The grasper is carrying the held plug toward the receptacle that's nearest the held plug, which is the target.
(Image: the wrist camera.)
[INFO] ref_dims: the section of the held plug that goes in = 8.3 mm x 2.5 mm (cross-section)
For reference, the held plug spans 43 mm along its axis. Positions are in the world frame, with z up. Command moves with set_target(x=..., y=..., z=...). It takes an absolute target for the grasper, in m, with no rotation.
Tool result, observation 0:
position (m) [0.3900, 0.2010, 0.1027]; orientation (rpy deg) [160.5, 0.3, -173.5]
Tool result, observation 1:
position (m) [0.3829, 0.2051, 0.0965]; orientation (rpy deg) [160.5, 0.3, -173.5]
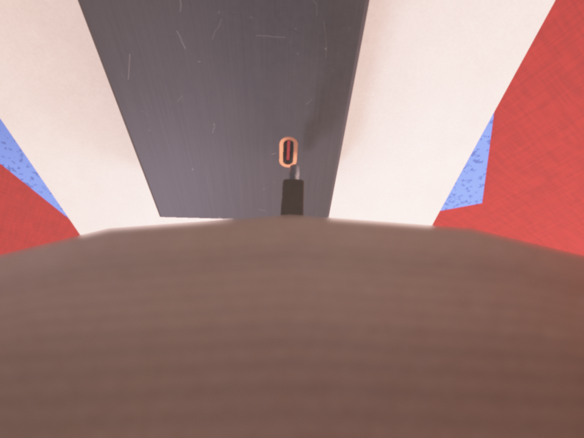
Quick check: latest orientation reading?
[160.5, 0.3, -173.5]
